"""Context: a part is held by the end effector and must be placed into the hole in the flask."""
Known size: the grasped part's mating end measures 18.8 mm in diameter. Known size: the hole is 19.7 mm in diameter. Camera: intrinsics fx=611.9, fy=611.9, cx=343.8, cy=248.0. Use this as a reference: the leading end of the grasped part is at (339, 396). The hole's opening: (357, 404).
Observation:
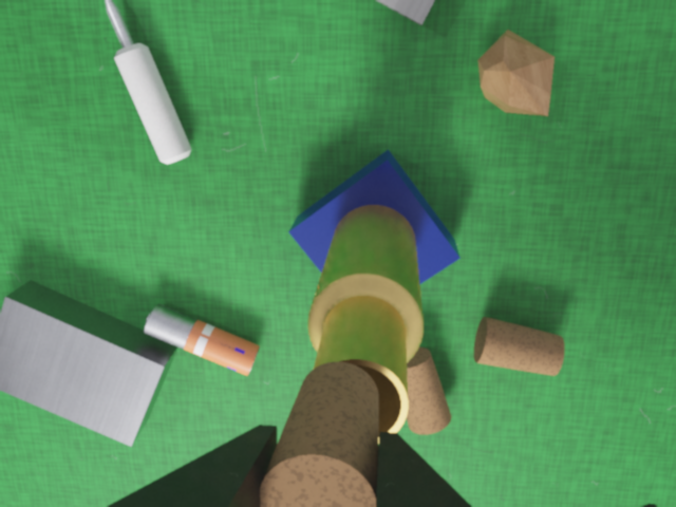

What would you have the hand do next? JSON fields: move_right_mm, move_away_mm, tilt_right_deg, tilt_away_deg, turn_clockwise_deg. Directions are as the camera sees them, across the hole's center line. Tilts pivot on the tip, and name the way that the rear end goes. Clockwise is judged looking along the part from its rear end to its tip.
{"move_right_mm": 4.1, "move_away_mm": 2.7, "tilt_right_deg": 1, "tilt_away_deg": 1, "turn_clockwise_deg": 0}
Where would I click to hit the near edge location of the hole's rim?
(362, 365)
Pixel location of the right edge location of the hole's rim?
(400, 410)
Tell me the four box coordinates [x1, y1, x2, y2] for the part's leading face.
[300, 361, 378, 430]
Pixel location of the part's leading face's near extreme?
(343, 362)
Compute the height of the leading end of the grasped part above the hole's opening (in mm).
2
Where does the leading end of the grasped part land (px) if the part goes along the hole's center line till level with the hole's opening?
(340, 391)
